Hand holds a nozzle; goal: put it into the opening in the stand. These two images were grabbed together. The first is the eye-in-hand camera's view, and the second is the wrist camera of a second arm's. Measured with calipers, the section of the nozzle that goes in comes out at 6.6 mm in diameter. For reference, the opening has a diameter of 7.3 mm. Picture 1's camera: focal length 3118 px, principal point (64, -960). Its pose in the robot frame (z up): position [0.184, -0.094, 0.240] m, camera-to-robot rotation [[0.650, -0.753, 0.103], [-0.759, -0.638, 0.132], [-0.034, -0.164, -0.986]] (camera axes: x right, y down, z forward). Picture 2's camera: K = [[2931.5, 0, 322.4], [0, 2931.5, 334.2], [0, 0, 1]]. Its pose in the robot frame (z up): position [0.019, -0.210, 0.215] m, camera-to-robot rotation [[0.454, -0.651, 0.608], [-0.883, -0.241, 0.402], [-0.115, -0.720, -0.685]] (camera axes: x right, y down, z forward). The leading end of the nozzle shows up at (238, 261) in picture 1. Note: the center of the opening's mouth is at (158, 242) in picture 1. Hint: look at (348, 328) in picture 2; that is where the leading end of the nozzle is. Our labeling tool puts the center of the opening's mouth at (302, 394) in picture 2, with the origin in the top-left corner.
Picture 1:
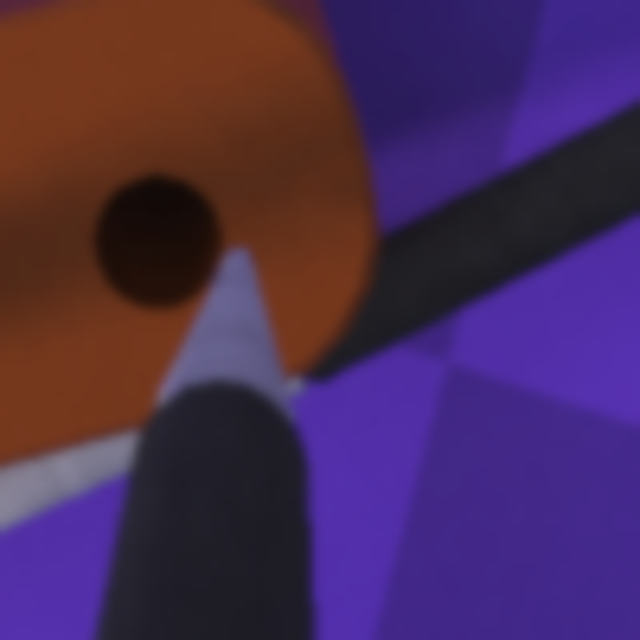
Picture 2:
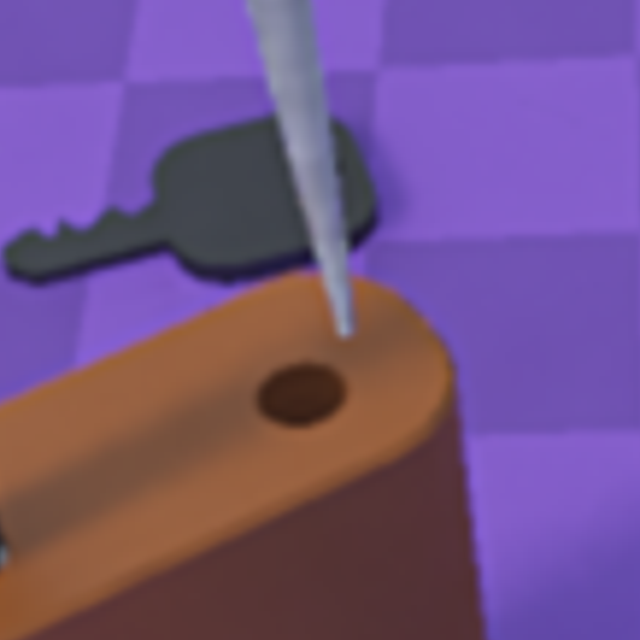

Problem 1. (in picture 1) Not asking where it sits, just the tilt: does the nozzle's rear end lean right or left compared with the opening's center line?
Left
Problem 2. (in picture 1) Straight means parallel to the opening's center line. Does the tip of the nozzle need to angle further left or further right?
Further left
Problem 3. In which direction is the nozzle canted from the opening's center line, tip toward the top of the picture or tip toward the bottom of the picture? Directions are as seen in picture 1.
Down
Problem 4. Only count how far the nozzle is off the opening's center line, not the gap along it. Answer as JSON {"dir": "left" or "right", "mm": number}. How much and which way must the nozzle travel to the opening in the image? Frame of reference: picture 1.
{"dir": "left", "mm": 4.4}
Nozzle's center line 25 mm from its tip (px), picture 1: (231, 346)
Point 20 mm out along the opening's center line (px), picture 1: (156, 328)
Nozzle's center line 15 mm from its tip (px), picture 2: (316, 176)
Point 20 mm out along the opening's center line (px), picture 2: (269, 203)
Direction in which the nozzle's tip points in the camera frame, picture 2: [0.16, 0.75, 0.64]
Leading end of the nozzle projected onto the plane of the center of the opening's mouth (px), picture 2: (355, 380)
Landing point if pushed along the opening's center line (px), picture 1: (236, 239)
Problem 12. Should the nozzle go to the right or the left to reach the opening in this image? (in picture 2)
The left
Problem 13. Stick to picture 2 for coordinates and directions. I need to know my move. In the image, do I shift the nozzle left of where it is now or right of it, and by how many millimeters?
Left of it, 4.3 mm
